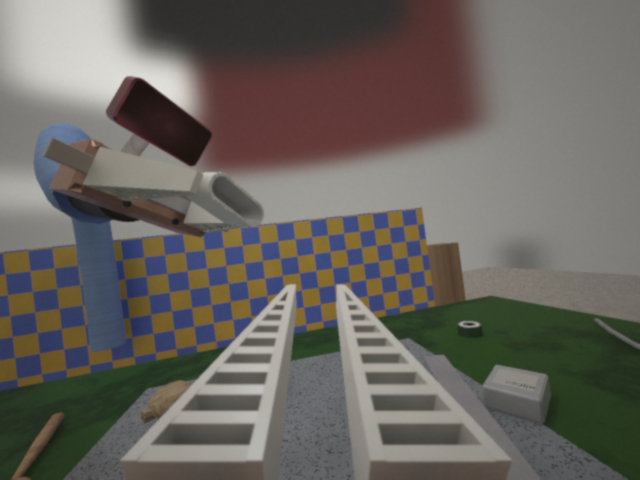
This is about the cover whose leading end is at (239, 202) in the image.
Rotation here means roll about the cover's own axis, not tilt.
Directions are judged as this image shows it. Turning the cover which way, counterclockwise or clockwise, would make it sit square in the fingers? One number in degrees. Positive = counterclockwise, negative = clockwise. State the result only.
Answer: 9
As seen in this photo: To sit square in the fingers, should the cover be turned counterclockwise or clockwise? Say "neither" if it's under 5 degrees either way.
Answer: counterclockwise
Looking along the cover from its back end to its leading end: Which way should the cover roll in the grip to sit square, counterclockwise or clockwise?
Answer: clockwise
